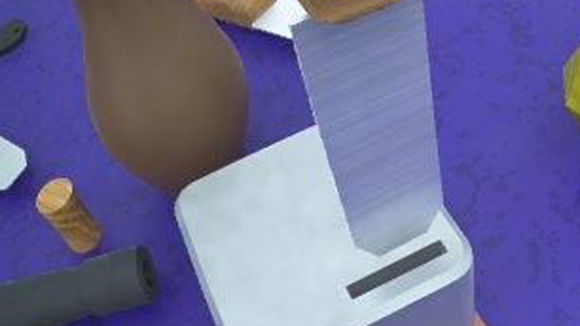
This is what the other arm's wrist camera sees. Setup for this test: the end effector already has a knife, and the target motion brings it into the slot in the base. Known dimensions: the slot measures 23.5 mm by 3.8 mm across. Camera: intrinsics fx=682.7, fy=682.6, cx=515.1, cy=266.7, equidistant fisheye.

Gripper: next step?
Move the knife 2 mm left and 4 mm towards the camera. Then guide it straight in.

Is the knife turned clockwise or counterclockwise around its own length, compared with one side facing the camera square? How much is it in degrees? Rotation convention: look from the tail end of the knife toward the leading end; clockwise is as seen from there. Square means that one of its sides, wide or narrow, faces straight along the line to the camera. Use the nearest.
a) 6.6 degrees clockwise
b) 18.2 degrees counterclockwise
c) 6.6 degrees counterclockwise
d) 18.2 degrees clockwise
b

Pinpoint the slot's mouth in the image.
(397, 269)

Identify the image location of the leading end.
(403, 243)

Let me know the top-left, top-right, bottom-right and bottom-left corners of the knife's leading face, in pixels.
(378, 255), (426, 230), (427, 232), (379, 256)

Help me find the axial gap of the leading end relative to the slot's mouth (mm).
3 mm

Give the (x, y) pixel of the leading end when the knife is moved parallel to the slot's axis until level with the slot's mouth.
(404, 250)
